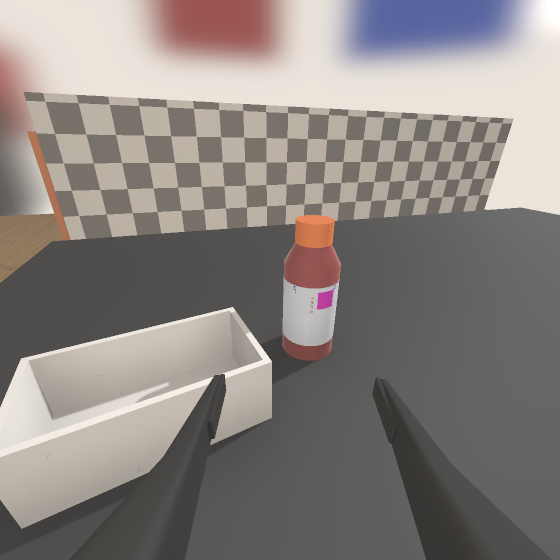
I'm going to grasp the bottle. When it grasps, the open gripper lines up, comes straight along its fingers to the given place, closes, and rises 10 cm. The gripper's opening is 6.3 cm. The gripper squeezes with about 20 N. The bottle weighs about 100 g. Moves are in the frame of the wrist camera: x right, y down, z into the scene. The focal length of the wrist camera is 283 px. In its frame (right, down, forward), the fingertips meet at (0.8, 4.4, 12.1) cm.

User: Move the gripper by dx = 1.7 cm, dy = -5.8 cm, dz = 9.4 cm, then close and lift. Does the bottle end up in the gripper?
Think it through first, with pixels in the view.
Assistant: Open fingertips: (271, 260) and (354, 262)
Their height above the table: 8.1 cm
Way in: clear.
The fingers overlap it by 1.8 cm from their tips.
Width at the pads: 4.2 cm
Once gripped, the pads press on it about 10° from head-on.
Weight: about 100 g
Center of mass: (309, 295)
The pads can hold that.
Answer: Yes.

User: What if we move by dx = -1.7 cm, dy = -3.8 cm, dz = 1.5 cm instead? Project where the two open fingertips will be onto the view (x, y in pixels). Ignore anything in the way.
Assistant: (197, 291) and (328, 294)

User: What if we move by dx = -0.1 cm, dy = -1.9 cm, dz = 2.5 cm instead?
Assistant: (233, 328) and (355, 331)

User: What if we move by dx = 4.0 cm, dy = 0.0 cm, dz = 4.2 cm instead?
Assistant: (309, 355) and (419, 358)

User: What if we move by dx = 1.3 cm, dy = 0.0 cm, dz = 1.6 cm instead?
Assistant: (259, 370) and (389, 373)
